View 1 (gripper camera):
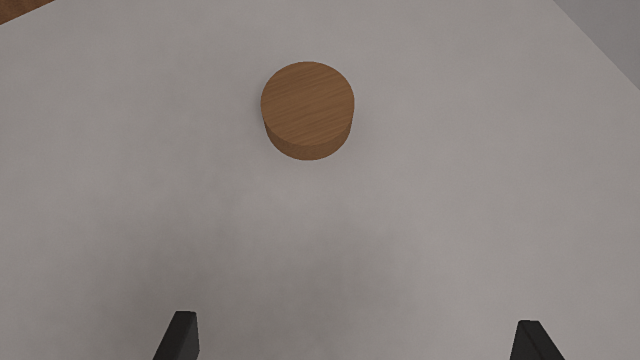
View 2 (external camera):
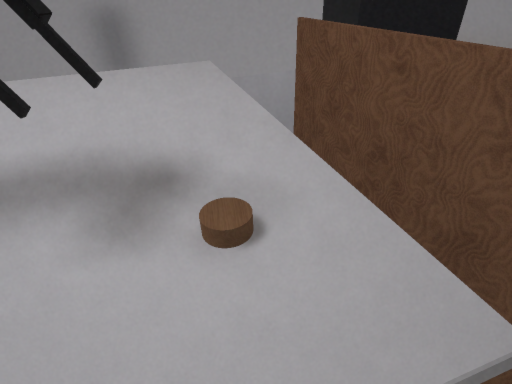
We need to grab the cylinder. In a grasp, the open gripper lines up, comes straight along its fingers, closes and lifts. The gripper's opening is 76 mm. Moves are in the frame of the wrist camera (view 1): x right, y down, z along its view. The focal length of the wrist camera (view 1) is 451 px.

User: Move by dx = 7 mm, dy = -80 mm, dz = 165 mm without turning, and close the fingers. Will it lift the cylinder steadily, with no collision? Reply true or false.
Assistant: false

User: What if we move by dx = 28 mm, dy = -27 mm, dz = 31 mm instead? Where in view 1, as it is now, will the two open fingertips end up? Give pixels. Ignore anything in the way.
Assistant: [314, 211] and [559, 217]

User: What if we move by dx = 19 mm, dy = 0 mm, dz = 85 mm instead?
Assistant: [296, 265] and [473, 269]
